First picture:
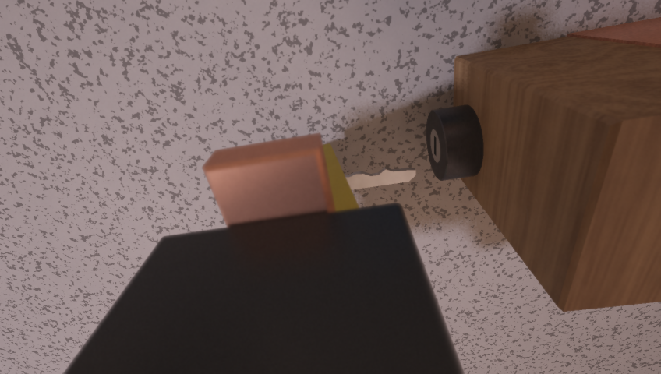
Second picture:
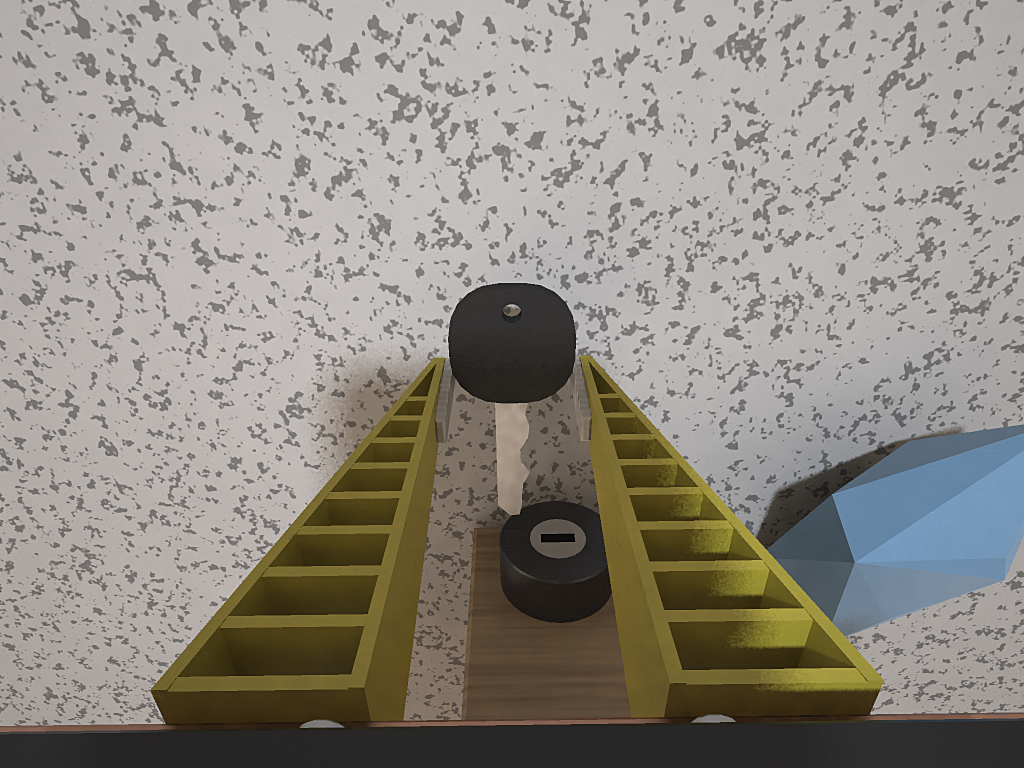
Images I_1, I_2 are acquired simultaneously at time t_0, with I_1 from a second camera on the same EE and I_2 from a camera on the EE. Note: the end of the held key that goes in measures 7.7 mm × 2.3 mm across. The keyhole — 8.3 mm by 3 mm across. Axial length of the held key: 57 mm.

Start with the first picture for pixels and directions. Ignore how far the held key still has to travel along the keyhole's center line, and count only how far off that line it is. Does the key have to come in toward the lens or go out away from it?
in

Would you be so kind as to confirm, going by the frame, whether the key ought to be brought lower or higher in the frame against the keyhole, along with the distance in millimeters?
Higher, 9.3 mm
